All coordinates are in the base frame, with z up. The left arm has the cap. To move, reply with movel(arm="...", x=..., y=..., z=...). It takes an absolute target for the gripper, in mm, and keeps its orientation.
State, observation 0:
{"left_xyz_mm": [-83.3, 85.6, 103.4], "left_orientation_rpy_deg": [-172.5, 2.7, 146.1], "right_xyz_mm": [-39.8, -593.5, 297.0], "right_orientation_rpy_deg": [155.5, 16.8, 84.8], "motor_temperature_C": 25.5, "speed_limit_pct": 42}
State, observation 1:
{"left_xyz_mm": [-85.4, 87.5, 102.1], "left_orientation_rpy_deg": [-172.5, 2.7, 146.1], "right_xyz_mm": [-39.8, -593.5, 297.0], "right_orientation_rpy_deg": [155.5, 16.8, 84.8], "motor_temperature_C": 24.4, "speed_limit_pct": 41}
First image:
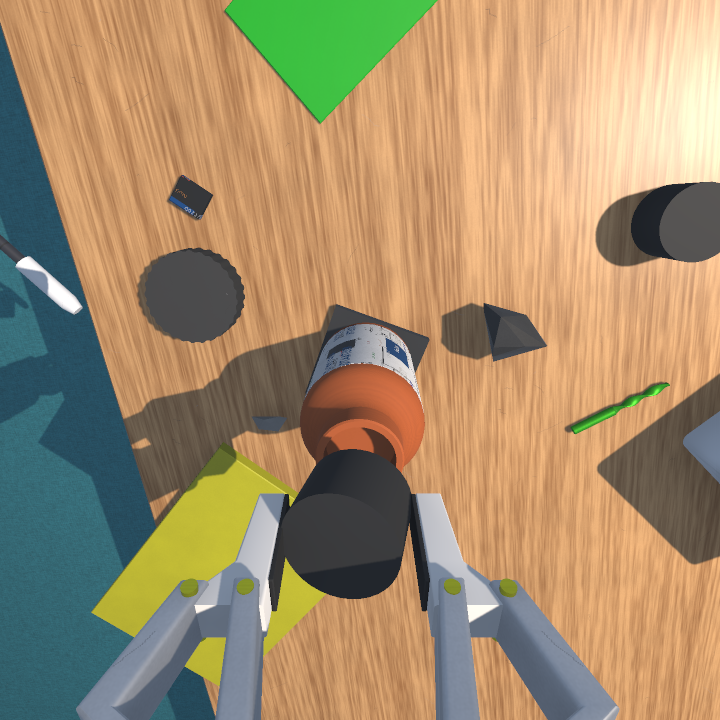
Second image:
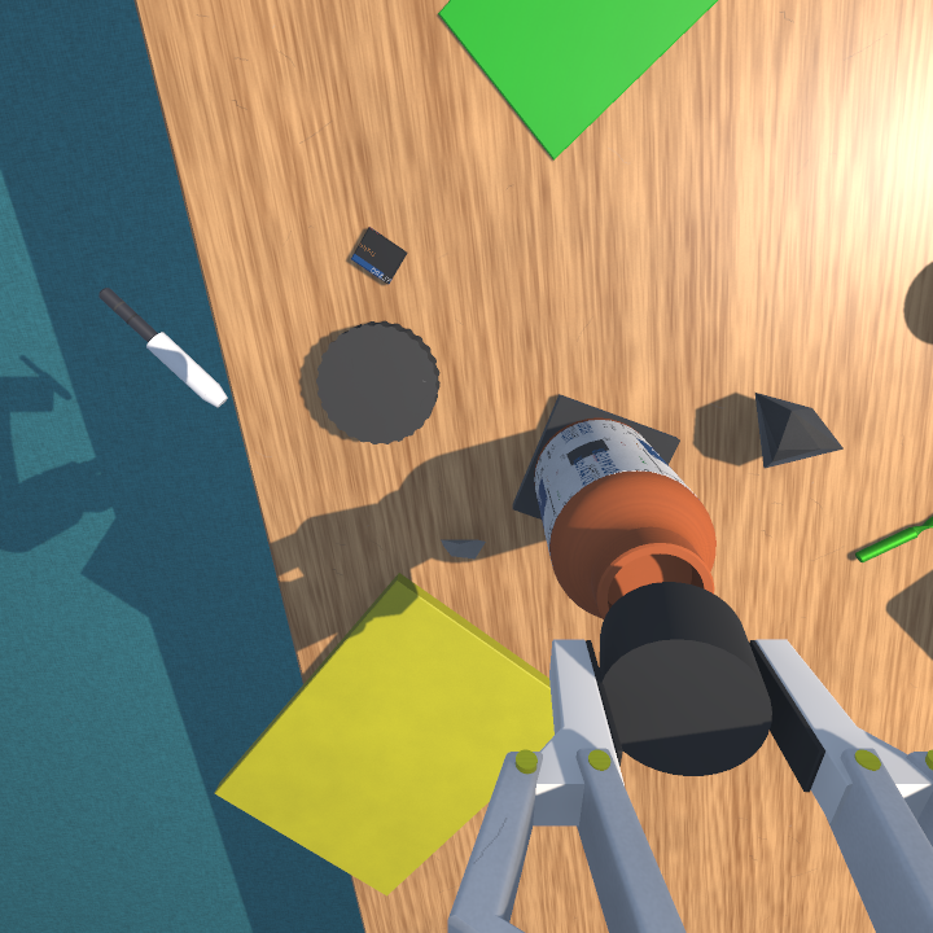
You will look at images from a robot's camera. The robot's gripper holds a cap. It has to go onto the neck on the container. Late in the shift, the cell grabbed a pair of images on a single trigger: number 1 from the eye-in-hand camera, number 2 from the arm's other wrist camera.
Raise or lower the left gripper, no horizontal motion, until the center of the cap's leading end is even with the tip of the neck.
movel(arm="left", x=-85.4, y=87.5, z=85.8)
